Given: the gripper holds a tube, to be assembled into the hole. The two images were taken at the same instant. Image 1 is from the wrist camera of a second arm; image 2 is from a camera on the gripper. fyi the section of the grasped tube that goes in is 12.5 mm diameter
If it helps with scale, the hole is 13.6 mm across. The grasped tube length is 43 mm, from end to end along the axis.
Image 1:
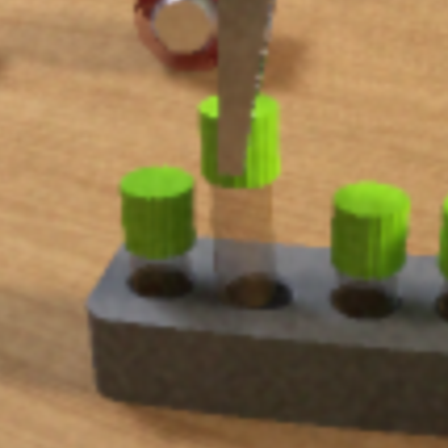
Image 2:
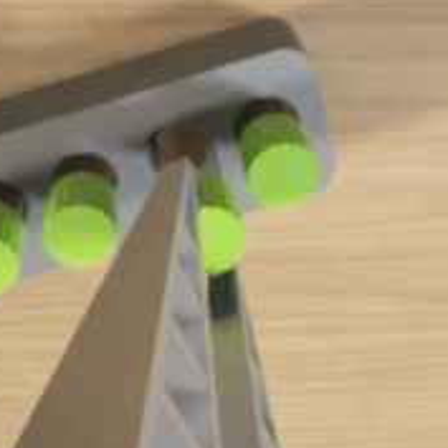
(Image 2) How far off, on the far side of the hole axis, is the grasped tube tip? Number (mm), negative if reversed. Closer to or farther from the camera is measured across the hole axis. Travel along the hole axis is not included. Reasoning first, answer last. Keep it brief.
Image 2: tip at [183, 139], hole at [174, 153]
Image 1: tip at [245, 295], hole at [261, 291]
Let g be the gap along the axis, d the offset away from image 2's camera, and s the offset to the right in image 2
s ≈ 2.6 mm
In image 2 it looks -2.9 mm out along the axis: 0.47 g + 0.88 d - 0.01 s = -2.9
In image 1 it looks -1.0 mm out along the axis: 0.85 g + 0.49 d + 0.18 s = -1.0
Solving: g = 0.2 mm, d = -3.4 mm
So: -3.4

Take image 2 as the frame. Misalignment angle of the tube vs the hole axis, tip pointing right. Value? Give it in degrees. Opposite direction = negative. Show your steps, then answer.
Tip at [183, 139]
30 mm back along its center line: [198, 206]
If it were straight, that would be at [194, 206]
The difference has a component of 4.2 px right
At about 4.97 px/mm, that's 4.2 / 4.97 = 0.8 mm
Its tail end leans asin(0.8 / 30) = 2° that way, so its tip points left
So: -2

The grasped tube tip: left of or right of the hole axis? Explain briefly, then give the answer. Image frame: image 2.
Tip at [183, 139], hole at [174, 153]
Gap along the axis ≈ 0.3 mm
Pushed straight in, it lands at [183, 139]
Its miss has a component of 11.0 px right
Scale that way ≈ 4.29 px/mm
Offset = 11.0 / 4.29 = 2.6 mm
So: Right
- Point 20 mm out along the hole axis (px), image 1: [262, 208]
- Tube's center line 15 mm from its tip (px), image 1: [242, 233]
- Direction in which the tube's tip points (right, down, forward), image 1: [0.01, 0.93, 0.37]
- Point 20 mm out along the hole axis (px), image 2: [180, 197]
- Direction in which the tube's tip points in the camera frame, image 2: [-0.12, -0.52, 0.85]
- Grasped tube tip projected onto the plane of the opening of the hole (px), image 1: [245, 296]

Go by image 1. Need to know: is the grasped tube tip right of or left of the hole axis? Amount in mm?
3.6 mm left

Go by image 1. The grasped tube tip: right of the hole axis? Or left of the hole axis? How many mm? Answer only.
3.6 mm left
